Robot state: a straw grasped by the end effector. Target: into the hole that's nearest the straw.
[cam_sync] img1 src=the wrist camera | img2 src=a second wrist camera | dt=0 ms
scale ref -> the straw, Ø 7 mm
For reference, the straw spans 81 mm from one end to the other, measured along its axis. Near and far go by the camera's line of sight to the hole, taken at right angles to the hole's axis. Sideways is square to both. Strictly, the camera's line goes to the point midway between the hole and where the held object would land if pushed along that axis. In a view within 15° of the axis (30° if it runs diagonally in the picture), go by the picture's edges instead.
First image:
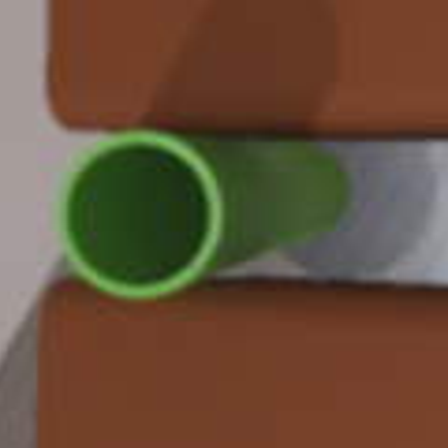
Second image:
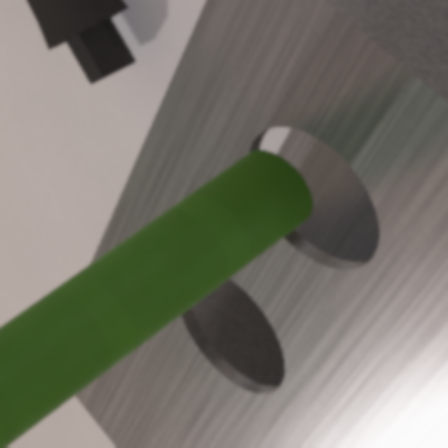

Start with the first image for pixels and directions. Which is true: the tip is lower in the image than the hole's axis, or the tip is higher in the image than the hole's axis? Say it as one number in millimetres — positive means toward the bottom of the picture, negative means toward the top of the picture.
0.0
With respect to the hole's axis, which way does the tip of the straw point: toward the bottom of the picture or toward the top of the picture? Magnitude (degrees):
Up, 1°
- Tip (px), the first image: [300, 190]
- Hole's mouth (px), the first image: [345, 190]
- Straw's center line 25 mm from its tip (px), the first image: [267, 195]
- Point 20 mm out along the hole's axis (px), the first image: [302, 187]
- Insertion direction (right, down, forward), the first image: [0.36, -0.04, 0.93]
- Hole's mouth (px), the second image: [310, 198]
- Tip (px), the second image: [276, 186]
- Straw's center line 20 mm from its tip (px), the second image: [120, 300]
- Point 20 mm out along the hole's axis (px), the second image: [139, 303]
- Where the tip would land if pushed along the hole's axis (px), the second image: [279, 184]
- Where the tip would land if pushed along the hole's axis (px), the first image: [301, 190]
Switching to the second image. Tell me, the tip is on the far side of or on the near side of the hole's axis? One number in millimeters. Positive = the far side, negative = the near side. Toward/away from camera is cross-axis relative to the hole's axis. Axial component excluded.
2.3
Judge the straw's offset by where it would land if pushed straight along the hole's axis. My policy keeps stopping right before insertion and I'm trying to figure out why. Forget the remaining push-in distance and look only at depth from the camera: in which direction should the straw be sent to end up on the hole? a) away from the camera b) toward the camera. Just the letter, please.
b
